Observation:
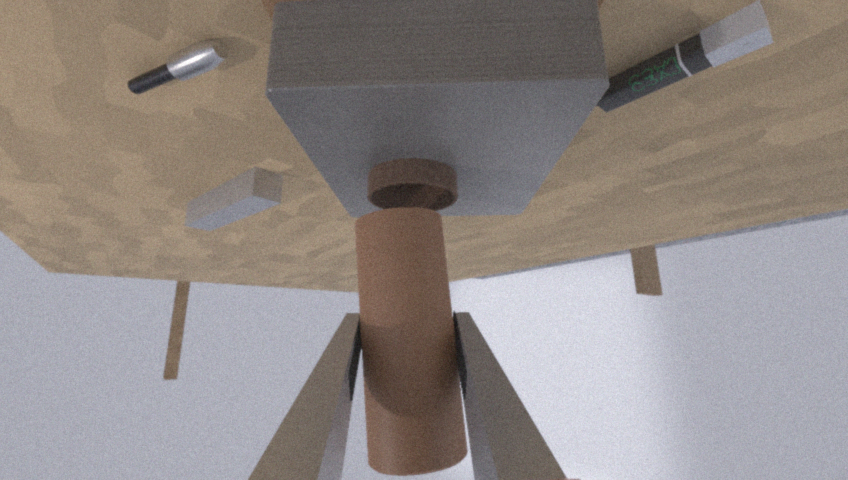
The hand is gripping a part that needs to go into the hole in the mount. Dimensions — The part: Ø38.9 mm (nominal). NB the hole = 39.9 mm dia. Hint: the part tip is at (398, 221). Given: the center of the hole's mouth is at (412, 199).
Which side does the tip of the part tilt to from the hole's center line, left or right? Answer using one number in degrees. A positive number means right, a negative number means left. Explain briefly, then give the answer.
Tip at (398, 221)
50 mm back along its center line: (408, 335)
If it were straight, that would be at (397, 336)
The difference has a component of 10.3 px right
At about 2.39 px/mm, that's 10.3 / 2.39 = 4.3 mm
Its rear end leans asin(4.3 / 50) = 5° that way, so its tip points left
=> -5

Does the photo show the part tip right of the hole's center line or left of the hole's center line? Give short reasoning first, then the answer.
Tip at (398, 221), hole at (412, 199)
Gap along the axis ≈ 13.3 mm
Pushed straight in, it lands at (398, 193)
Its miss has a component of 14.1 px left
Scale that way ≈ 2.14 px/mm
Offset = 14.1 / 2.14 = 6.6 mm
=> Left

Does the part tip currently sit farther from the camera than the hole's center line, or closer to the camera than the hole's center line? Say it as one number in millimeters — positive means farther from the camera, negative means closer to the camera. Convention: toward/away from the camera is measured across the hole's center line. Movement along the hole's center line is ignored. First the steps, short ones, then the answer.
Tip at (398, 221), hole at (412, 199)
Gap along the axis ≈ 13.3 mm
Pushed straight in, it lands at (398, 193)
Its miss has a component of 5.7 px closer to the camera
Scale that way ≈ 0.75 px/mm
Offset = 5.7 / 0.75 = 7.6 mm
=> -7.6
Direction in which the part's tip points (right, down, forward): [-0.10, -0.97, 0.24]
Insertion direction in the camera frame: [-0.01, -0.97, 0.24]
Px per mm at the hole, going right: 2.1
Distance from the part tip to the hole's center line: 10.0 mm
